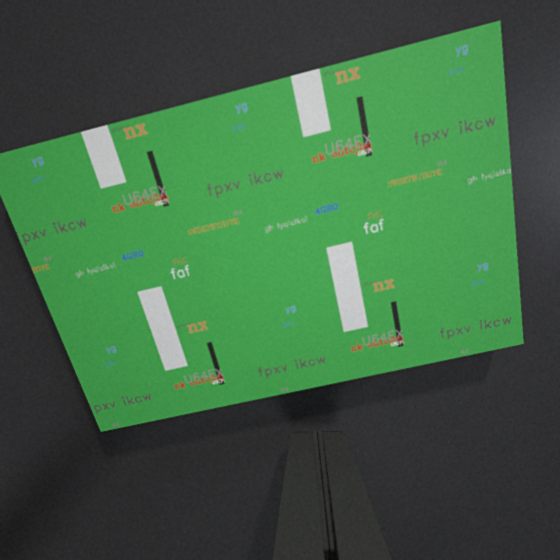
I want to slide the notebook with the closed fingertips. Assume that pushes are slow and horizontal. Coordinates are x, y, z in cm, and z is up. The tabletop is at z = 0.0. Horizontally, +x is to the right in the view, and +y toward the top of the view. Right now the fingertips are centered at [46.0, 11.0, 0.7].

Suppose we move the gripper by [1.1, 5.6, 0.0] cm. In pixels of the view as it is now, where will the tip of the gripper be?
[354, 290]

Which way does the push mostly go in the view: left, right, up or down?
up

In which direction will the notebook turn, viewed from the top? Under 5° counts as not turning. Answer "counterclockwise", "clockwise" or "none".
counterclockwise

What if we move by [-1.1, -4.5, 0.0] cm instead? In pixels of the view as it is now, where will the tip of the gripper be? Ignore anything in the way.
[284, 535]
